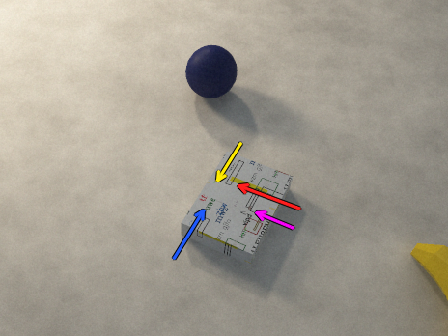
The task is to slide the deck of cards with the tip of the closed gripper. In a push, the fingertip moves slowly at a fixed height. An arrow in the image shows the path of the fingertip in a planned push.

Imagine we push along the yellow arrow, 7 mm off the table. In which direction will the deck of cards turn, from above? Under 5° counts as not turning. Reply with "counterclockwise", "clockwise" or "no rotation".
counterclockwise

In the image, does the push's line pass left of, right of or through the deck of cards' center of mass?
Left of it

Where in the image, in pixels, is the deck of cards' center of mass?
(237, 205)

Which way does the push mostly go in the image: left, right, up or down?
down
